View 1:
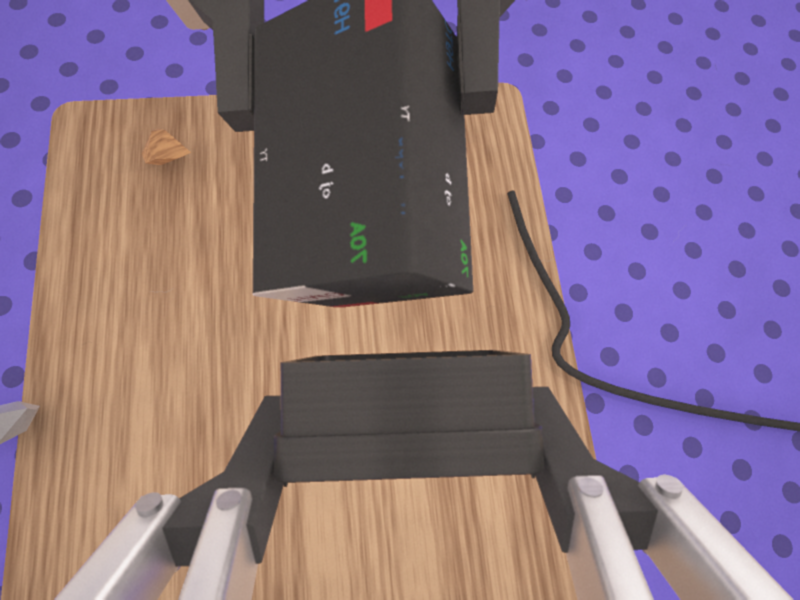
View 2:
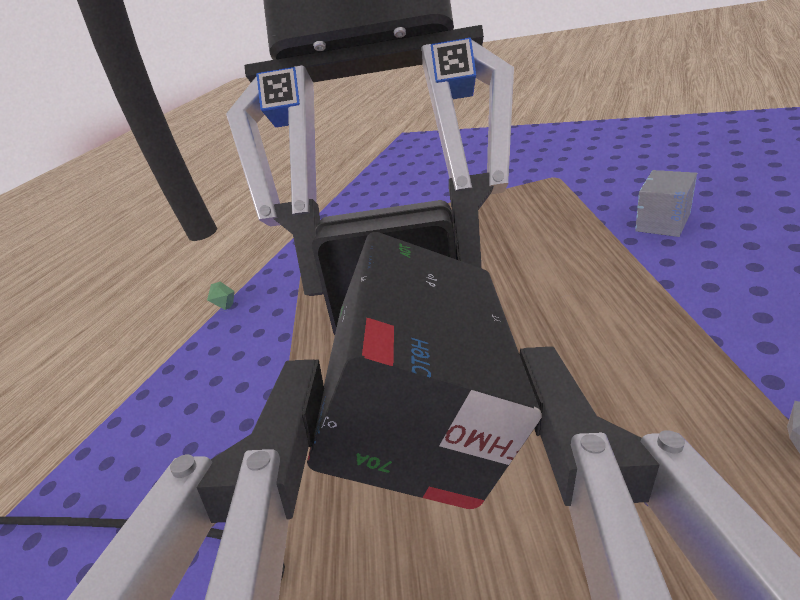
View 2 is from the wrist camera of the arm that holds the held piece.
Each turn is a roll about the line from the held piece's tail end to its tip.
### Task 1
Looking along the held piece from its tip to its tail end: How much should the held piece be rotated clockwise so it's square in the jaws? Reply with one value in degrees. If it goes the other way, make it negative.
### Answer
24
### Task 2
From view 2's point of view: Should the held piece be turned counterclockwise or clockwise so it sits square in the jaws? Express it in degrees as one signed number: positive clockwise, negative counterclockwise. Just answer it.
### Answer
-24
